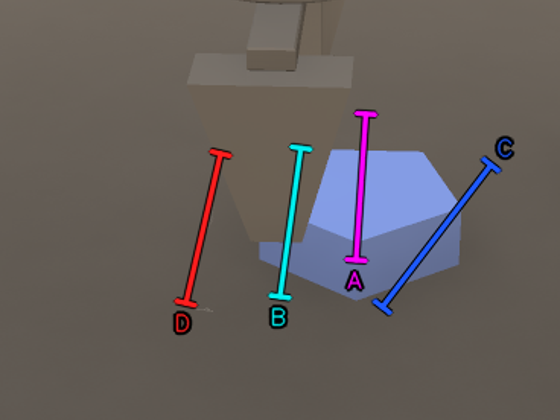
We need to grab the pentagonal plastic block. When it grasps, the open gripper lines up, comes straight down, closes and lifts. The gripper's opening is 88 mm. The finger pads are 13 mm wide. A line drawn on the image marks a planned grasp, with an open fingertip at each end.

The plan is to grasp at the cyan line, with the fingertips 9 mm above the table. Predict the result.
It's held firmly, and lifts cleanly.
